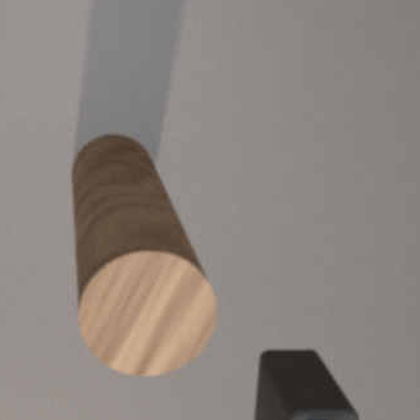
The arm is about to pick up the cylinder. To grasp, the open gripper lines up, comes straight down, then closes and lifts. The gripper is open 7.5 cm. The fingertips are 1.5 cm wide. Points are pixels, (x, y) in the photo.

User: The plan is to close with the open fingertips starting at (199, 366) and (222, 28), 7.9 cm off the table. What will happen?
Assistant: A finger catches its edge, and pushes it aside.
